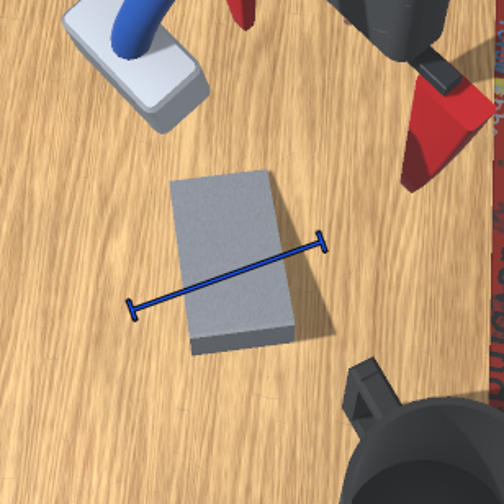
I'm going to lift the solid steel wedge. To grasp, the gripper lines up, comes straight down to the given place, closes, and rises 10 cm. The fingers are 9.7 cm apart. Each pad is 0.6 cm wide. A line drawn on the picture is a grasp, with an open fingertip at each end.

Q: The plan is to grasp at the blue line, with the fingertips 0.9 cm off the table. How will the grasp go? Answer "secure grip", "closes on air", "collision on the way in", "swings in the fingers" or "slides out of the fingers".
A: secure grip
